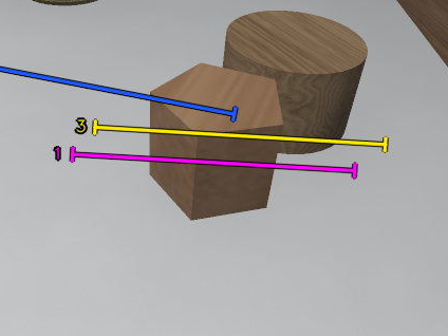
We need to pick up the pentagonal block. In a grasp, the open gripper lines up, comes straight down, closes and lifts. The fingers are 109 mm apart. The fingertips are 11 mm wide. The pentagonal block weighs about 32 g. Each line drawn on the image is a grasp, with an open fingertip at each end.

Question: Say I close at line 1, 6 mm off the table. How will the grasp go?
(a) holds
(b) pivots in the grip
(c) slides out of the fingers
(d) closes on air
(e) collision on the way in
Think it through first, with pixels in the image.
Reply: Open fingertips: (72, 154) and (354, 170)
Way in: clear.
The fingers overlap it by 31 mm from their tips.
Width at the pads: 44 mm
Once gripped, the pads press on it head-on.
Weight: about 32 g
Center of mass: (216, 140), 3 mm horizontally from the middle of where it's gripped
The pads can hold that.
Answer: a
